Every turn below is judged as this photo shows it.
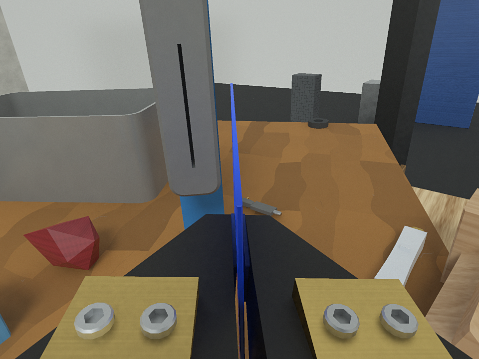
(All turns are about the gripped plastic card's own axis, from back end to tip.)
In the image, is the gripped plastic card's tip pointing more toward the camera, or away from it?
Away
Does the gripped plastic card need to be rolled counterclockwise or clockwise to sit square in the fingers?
Clockwise
